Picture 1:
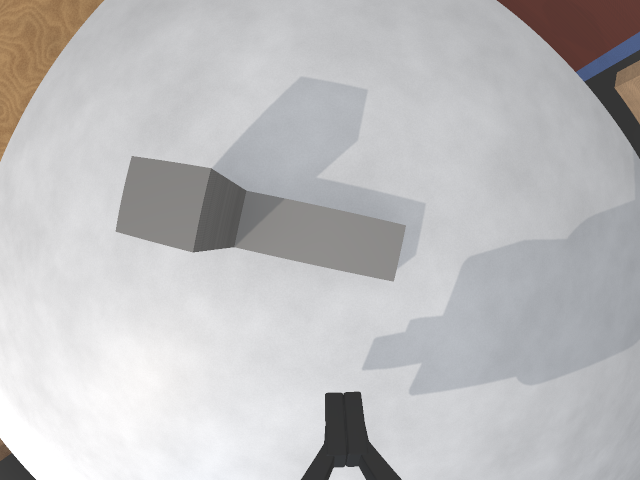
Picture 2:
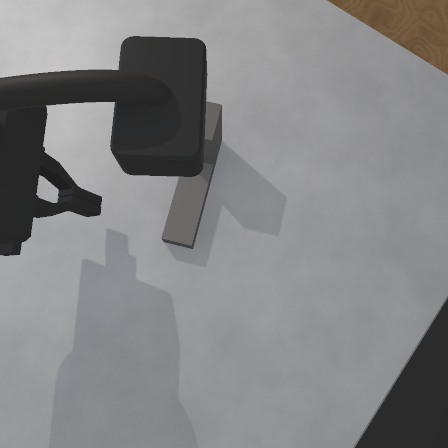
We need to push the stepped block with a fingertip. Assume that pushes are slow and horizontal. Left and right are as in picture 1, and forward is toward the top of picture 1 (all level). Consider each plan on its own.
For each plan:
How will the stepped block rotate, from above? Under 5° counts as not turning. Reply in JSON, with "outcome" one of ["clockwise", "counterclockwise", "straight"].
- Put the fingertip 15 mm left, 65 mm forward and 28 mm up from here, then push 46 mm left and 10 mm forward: {"outcome": "clockwise"}
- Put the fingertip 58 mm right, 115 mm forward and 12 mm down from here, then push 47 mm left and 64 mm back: {"outcome": "clockwise"}
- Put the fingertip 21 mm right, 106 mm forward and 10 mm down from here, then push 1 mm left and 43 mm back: {"outcome": "clockwise"}
